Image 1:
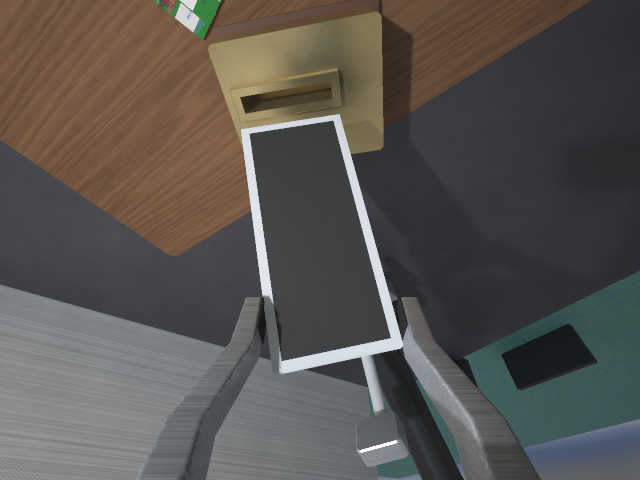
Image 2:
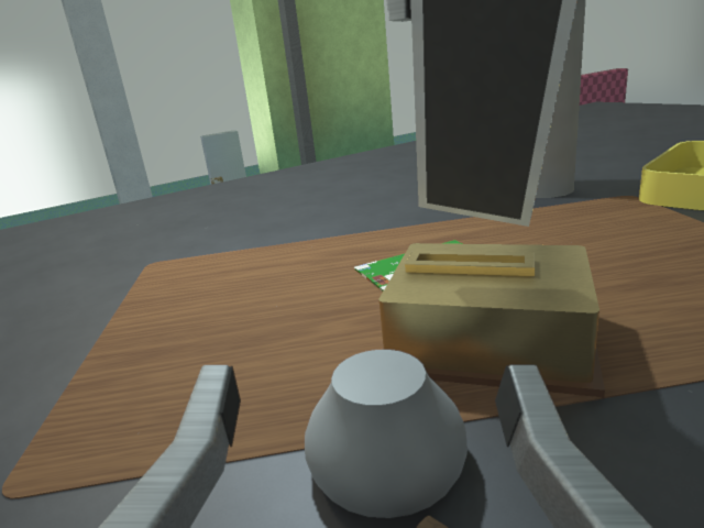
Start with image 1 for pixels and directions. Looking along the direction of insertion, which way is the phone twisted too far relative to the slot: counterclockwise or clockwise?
clockwise
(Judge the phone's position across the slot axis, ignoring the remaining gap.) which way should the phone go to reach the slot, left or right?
left
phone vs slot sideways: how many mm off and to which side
6.2 mm, right
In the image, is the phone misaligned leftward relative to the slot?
No
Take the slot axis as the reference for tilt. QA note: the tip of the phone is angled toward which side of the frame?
Left
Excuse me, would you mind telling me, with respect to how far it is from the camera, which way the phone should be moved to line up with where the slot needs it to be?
Nearer the camera
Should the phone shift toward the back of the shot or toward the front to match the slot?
Toward the front
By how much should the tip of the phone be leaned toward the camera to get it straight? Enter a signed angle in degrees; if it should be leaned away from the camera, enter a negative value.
-24°
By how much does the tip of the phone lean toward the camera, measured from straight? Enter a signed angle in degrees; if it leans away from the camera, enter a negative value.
24°
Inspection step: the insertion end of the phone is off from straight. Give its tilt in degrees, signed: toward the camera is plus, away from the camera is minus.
24°
